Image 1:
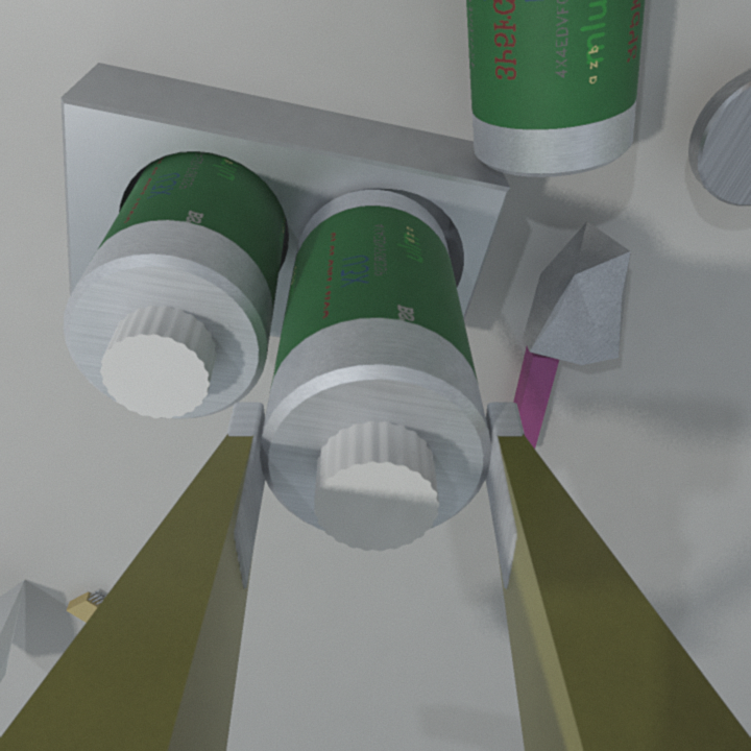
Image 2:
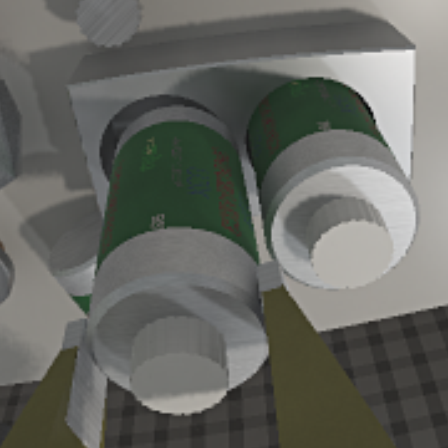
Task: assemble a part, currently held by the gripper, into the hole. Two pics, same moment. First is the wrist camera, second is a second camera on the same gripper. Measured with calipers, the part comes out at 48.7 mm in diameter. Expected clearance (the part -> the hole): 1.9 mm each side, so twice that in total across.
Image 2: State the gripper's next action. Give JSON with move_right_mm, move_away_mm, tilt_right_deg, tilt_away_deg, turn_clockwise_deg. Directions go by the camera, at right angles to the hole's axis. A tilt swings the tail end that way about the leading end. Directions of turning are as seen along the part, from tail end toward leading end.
{"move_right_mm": -4.6, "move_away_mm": -0.5, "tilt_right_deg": -3, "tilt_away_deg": -1, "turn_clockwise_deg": 0}
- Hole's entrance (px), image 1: (384, 265)
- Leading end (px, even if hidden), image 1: (372, 260)
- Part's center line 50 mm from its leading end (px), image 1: (373, 343)
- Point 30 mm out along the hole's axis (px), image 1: (389, 314)
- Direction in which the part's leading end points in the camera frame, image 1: [-0.01, -0.57, 0.82]
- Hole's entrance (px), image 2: (165, 156)
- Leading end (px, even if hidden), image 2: (177, 160)
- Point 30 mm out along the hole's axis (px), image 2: (161, 196)
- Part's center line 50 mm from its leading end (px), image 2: (178, 236)
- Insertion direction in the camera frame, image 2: [0.04, -0.62, 0.78]
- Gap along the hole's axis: 1.3 mm
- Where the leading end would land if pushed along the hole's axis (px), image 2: (177, 159)
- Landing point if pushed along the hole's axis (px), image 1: (372, 258)
